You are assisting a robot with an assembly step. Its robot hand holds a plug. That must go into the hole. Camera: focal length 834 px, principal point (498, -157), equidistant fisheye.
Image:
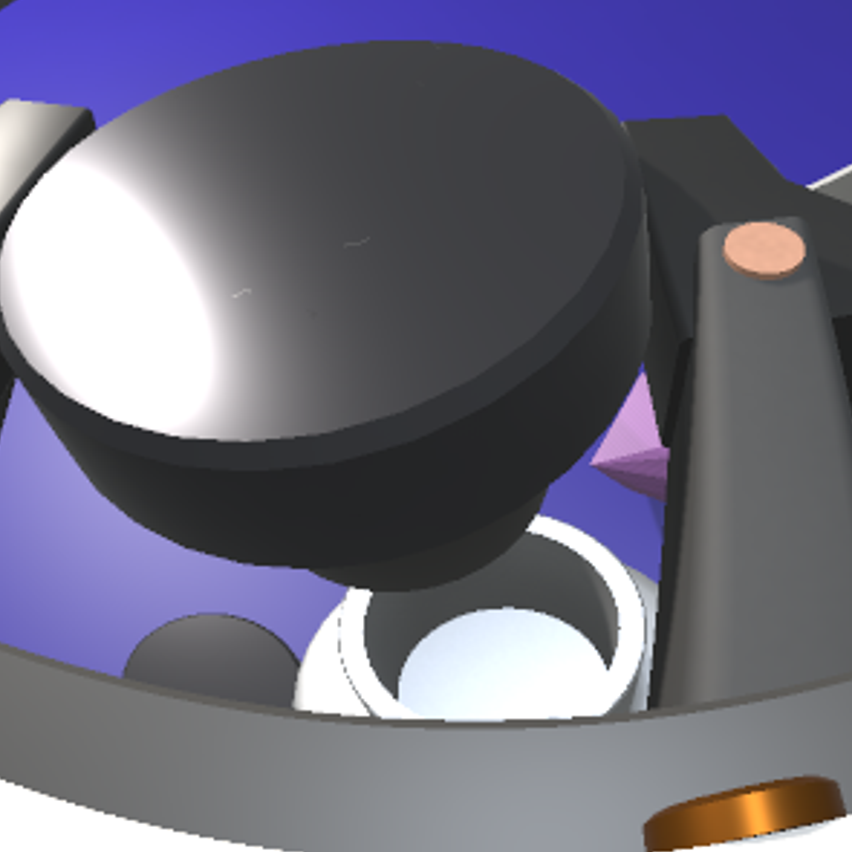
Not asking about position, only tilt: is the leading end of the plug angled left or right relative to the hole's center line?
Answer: Right
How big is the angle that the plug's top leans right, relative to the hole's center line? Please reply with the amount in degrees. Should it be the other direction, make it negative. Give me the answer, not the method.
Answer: -4.8
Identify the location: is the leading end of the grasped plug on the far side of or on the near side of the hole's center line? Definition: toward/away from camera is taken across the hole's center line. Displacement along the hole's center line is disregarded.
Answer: Near side
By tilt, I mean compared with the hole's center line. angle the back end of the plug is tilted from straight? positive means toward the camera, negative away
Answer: -2.6°
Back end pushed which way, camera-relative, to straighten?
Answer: Toward the camera.
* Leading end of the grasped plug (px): (401, 469)
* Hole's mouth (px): (490, 625)
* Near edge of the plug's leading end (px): (423, 589)
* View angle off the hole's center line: 21.8 degrees
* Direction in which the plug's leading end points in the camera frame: [0.14, 0.96, 0.23]
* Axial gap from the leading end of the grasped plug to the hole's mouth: 43 mm
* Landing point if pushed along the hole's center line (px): (450, 639)
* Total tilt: 5.4 degrees
